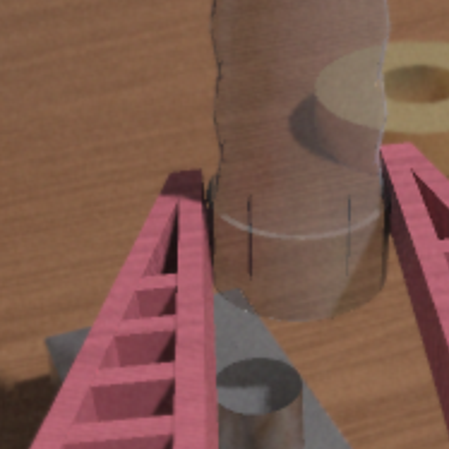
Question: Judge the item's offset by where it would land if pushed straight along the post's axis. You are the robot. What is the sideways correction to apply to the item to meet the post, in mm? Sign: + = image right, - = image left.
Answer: -6.2 mm

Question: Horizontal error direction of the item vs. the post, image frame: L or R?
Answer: R

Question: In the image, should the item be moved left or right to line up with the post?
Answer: Left

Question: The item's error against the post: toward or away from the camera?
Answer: Away

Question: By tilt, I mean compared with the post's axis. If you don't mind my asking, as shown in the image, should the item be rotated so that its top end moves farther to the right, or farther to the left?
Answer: Its top end should move 3° farther to the left.
